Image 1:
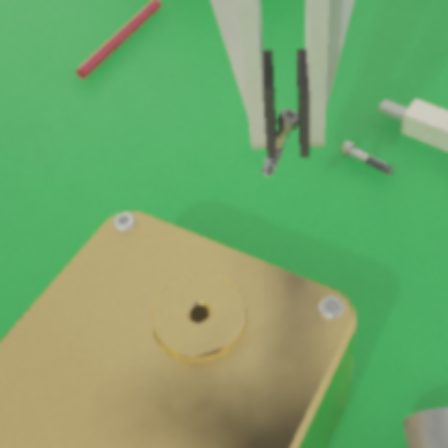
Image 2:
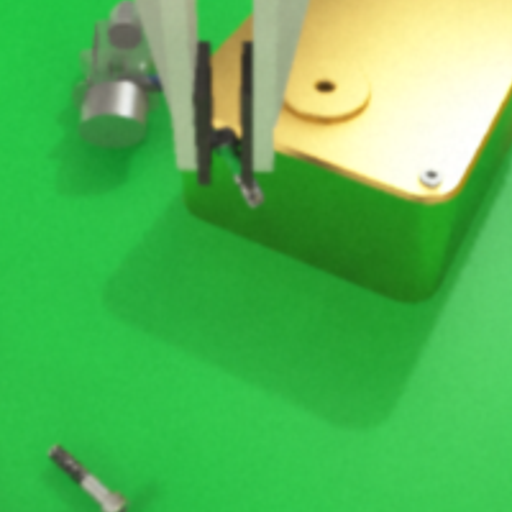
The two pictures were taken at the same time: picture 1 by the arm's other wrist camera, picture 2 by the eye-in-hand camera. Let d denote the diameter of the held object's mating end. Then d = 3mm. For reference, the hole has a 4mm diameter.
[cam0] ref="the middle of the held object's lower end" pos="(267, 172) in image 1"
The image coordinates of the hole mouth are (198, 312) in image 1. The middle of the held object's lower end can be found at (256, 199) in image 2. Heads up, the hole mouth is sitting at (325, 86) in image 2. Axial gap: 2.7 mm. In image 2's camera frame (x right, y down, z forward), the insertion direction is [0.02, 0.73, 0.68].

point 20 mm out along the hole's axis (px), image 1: (186, 250)
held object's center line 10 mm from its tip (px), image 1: (280, 140)
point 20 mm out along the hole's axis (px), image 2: (330, 4)
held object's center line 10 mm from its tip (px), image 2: (236, 163)
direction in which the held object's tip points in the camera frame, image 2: [0.35, 0.64, 0.69]
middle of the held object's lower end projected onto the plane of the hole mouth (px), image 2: (256, 209)
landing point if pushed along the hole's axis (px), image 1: (268, 180)
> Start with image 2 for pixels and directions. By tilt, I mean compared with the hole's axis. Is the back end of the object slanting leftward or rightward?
It slants leftward.
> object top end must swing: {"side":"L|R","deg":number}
{"side":"R","deg":19}
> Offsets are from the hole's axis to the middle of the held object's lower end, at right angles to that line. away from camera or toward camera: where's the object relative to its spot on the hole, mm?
toward camera, 35 mm
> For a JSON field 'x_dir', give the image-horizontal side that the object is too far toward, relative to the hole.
left
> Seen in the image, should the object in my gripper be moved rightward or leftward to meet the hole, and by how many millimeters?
Rightward, 12 mm
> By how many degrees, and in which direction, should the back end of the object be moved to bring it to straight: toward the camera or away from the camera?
5°, away from the camera
